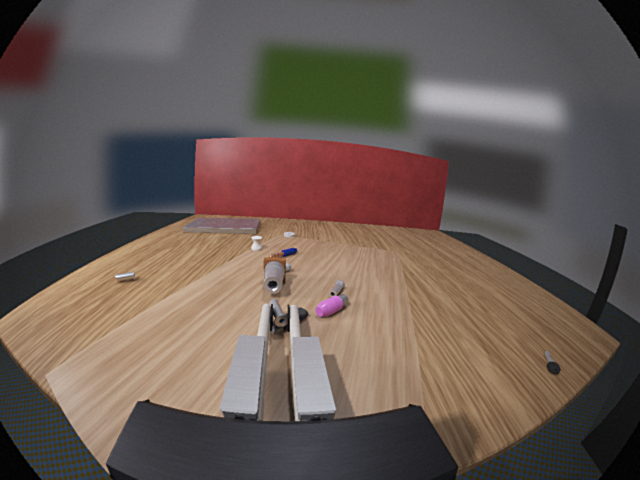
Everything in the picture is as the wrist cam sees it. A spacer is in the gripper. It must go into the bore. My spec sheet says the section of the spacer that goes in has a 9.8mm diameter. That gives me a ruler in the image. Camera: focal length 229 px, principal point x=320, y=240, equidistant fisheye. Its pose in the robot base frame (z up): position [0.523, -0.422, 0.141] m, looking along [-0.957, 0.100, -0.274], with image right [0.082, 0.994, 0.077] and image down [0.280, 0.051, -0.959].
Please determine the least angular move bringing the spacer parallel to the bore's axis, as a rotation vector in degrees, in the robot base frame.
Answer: [0, -3, -17]
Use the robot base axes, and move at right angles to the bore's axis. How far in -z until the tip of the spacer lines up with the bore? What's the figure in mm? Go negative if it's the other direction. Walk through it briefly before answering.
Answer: Move right ≈ -2.9 mm, along [-0.05, 0.99, -0.10]
Move away from the camera ≈ -1.1 mm, along [0.00, -0.10, -0.99]
z: -2.9 × -0.1 + -1.1 × -0.99 = 1.4 mm
So: -1.4
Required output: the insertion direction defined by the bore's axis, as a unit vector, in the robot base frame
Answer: [-1.00, -0.05, 0.00]
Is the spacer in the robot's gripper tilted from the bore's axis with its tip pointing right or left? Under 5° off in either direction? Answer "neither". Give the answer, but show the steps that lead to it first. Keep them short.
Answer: Tip at x=273, y=303
20 mm back along its center line: x=279, y=314
If it were straight, that would be at x=272, y=314
The difference has a component of 6.6 px right
At about 1.08 px/mm, that's 6.6 / 1.08 = 6.1 mm
Its back end leans asin(6.1 / 20) = 18° that way, so its tip points left
So: Left
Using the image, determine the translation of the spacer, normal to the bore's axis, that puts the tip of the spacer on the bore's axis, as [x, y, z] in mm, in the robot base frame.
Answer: [0.1, -2.8, 1.4]
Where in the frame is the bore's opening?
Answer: x=272, y=285
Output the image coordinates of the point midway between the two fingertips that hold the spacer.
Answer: x=280, y=311
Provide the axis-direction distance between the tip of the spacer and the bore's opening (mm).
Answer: 35.8
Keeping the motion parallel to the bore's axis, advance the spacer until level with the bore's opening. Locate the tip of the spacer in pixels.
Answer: x=275, y=286
